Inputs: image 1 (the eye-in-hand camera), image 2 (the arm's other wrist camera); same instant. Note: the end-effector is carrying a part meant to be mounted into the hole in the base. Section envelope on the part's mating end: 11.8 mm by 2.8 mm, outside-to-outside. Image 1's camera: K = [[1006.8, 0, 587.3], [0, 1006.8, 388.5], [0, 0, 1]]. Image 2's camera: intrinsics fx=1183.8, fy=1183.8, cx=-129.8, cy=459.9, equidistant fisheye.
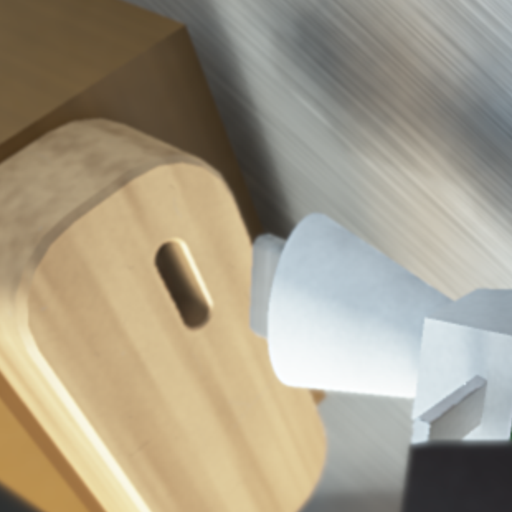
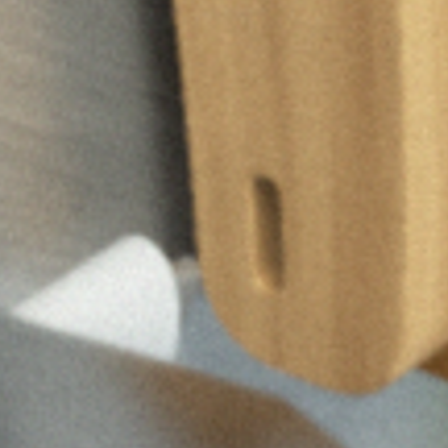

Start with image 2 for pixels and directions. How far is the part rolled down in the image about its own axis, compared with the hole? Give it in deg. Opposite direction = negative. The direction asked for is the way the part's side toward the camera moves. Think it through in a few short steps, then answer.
Across its tip, its midline runs from (174, 291) to (190, 309)
Matched to the hole, that would run from (174, 296) to (190, 304)
So it's rolled about 27° down in the image
=> +27
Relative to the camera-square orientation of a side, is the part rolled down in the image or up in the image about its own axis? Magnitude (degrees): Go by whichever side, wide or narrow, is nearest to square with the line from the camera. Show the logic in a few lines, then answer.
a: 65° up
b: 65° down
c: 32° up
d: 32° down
Across its tip, its midline runs from (174, 291) to (190, 309)
Square to the camera, that would run from (177, 288) to (187, 312)
So it's rolled about 32° up in the image
=> c
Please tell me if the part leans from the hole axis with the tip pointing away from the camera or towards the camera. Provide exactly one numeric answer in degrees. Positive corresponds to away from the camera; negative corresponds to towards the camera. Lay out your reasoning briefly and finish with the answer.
Tip at (182, 300)
10 mm back along its center line: (102, 331)
If it were straight, that would be at (111, 337)
The difference has a component of 6.0 px away from the camera
At about 6.12 px/mm, that's 6.0 / 6.12 = 1.0 mm
Its tail end leans asin(1.0 / 10) = 6° that way, so its tip points towards the camera
=> -6
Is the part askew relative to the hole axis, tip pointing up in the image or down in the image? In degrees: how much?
6° down
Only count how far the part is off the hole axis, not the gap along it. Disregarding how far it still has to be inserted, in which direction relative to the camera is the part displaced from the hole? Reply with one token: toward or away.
away
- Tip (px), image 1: (258, 284)
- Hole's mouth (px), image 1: (185, 286)
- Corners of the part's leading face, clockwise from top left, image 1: (252, 239), (268, 233), (264, 326), (248, 333)
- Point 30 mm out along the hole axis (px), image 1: (387, 392)
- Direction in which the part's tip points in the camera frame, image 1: [-0.91, -0.32, 0.27]
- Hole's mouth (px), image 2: (266, 235)
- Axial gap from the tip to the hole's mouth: 10.9 mm
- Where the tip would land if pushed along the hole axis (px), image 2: (250, 264)
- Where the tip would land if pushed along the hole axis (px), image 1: (188, 249)
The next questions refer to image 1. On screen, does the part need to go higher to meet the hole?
No
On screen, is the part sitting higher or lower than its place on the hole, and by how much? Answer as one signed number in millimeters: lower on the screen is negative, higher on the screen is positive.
+3.9 mm
